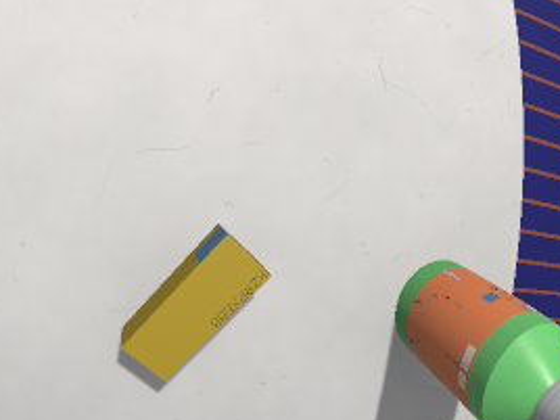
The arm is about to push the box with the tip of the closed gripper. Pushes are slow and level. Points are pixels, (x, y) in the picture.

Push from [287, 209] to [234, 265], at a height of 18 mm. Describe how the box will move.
It slides along with almost no turn.
